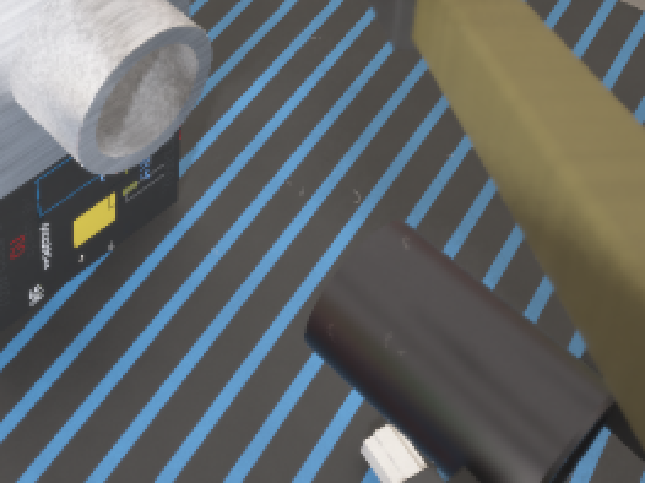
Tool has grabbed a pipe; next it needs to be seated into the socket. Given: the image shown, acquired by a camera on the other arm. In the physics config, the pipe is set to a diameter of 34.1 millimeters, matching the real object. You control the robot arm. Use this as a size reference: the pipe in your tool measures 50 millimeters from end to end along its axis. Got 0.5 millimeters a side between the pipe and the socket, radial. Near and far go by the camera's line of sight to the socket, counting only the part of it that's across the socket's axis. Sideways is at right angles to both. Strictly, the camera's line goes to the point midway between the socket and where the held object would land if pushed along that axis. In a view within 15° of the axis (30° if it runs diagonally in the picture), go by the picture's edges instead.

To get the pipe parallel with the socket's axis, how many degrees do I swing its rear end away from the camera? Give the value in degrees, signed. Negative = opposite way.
0

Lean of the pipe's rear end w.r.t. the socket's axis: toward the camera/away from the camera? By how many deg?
0 degrees

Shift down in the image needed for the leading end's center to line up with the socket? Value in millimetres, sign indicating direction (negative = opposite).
0

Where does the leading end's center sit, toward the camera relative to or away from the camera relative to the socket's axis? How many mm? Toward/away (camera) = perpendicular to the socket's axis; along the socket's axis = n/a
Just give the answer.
0 mm
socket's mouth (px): [148, 101]
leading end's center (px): [357, 283]
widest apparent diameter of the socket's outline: 137 px
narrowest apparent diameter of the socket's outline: 66 px
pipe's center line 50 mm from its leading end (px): [568, 464]
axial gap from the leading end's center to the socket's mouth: 68 mm
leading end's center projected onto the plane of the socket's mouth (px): [147, 101]
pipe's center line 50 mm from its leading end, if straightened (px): [567, 465]
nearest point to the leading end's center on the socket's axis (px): [358, 282]
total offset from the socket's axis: 0 mm
